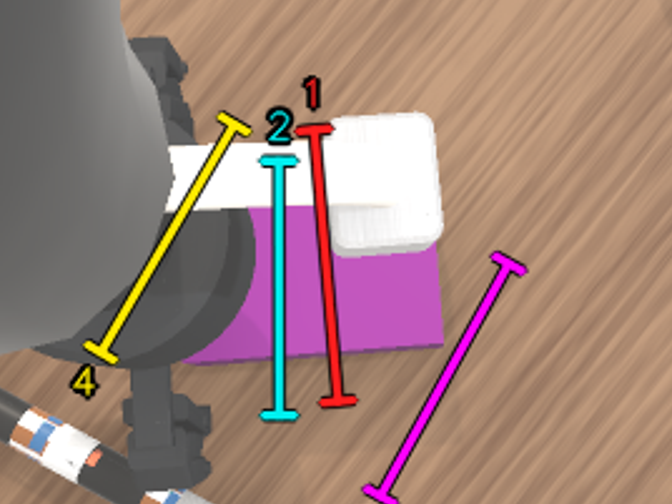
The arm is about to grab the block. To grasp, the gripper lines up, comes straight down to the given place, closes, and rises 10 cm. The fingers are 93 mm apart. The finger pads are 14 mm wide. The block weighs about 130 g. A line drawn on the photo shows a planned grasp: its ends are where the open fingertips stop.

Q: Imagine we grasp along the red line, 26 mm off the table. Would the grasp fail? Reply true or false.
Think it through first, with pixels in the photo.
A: Open fingertips: (314, 130) and (338, 401)
Way in: clear.
The fingers overlap it by 5 mm from their tips.
Width at the pads: 53 mm
Once gripped, the pads press on it head-on.
Weight: about 130 g
Center of mass: (312, 277), 6 mm horizontally from the middle of where it's gripped
The pads can hold that.
Answer: false
